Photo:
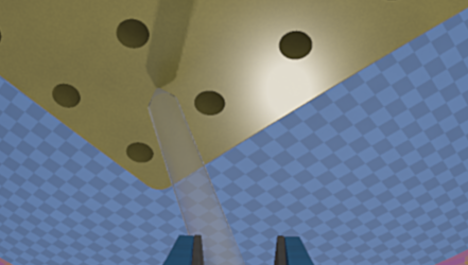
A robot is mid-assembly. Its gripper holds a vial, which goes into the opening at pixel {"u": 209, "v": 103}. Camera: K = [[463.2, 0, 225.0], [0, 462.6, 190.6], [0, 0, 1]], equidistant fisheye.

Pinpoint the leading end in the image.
(158, 91)

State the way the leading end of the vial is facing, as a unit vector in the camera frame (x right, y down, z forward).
[-0.30, -0.70, 0.65]

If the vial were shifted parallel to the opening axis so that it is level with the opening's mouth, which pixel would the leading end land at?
(159, 88)

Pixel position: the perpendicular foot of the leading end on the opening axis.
(209, 106)

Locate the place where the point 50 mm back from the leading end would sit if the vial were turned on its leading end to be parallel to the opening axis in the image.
(130, 216)

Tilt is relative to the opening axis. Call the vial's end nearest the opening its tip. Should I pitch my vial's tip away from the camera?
No.

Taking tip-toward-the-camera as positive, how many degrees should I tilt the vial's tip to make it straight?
3.9 degrees

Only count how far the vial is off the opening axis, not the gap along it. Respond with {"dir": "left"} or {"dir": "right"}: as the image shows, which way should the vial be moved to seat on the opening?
{"dir": "right"}

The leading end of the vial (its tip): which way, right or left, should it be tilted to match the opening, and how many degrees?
Right, 18.6°

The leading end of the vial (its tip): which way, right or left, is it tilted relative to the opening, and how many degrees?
Left, 18.6°

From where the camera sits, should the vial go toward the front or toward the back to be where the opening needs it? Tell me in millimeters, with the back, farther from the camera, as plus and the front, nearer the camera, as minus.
+3 mm

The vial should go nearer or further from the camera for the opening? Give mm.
Further, 3 mm.
